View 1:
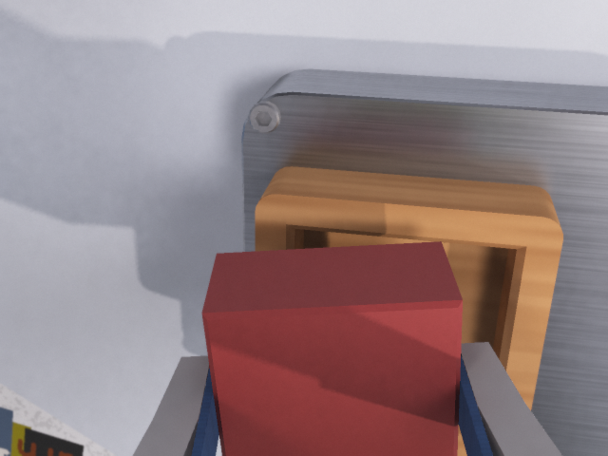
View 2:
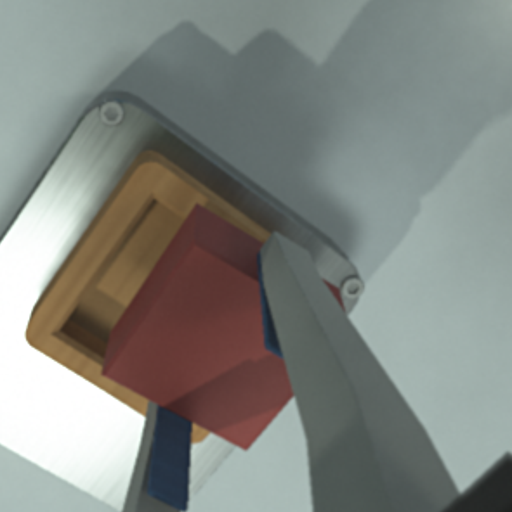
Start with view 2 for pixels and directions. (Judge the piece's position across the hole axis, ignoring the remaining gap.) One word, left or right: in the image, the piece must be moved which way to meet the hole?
left

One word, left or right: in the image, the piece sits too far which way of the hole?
right

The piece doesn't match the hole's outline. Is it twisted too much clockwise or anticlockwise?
anticlockwise

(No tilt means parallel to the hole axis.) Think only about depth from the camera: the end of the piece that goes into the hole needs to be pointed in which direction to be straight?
Away from the camera

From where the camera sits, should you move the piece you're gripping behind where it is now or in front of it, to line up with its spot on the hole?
Behind

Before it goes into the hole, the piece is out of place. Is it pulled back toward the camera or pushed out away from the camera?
Pulled back

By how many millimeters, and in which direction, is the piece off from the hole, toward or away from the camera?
3 mm toward the camera

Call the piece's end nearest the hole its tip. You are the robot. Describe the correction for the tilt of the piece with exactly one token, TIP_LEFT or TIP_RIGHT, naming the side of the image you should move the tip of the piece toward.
TIP_LEFT

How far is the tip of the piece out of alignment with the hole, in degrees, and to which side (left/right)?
7 degrees, right

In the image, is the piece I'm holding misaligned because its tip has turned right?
Yes
